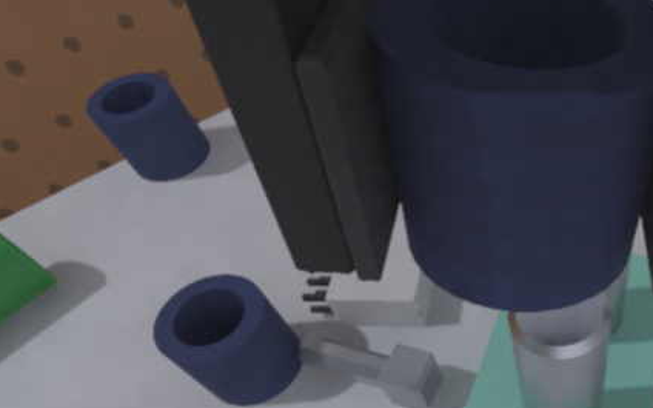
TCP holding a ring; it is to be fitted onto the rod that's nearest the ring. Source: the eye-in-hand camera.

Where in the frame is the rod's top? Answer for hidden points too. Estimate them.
(559, 309)

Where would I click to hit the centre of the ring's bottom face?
(521, 232)

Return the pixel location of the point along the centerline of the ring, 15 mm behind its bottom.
(526, 94)

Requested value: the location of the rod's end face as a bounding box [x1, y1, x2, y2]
[515, 275, 603, 346]

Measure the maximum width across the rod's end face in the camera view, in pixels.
88

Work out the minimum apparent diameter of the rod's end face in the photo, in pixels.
71

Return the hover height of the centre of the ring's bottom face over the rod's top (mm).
17.7

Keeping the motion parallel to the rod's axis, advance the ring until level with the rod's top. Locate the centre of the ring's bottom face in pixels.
(531, 325)

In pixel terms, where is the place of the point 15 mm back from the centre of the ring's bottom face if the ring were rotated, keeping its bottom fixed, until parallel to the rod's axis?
(506, 105)

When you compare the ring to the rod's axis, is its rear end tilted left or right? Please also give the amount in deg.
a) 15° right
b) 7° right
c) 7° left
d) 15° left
b

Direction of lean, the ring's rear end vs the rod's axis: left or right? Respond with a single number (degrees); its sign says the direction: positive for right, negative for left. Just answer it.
7

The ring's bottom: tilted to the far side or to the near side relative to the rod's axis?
near side

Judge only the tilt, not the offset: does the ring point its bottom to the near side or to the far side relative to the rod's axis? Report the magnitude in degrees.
6° to the near side

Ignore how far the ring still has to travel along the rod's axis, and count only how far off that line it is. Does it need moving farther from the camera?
Yes.

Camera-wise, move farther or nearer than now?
Farther

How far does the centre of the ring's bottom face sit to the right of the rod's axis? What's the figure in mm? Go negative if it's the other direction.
-4.2

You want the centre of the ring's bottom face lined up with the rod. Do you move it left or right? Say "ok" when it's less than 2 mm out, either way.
right
